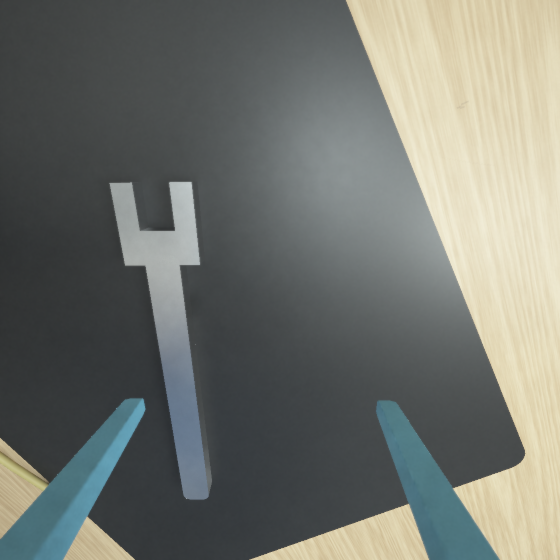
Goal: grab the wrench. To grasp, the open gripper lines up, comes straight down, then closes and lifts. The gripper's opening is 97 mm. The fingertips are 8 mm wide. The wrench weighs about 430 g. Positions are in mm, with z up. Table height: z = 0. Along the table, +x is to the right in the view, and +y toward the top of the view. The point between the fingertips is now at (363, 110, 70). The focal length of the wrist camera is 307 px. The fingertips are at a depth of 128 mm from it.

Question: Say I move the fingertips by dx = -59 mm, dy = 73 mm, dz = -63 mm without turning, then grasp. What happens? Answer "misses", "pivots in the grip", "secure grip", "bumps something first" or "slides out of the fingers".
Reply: pivots in the grip
